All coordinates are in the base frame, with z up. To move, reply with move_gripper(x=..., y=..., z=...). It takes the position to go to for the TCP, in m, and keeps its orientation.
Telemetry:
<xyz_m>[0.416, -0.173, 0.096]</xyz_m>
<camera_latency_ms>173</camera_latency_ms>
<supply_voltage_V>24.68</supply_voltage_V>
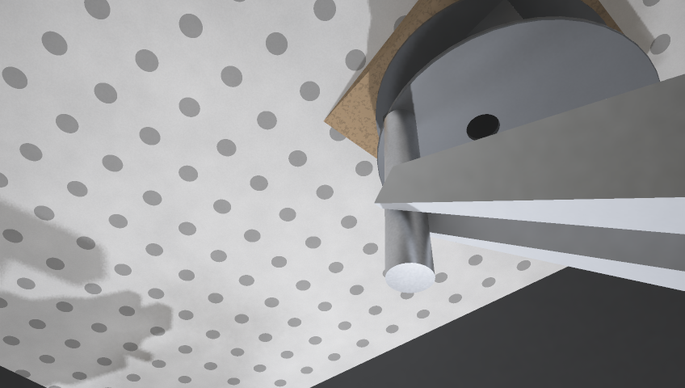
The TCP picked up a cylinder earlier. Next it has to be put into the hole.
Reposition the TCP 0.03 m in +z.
move_gripper(x=0.416, y=-0.173, z=0.126)
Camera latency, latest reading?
173 ms
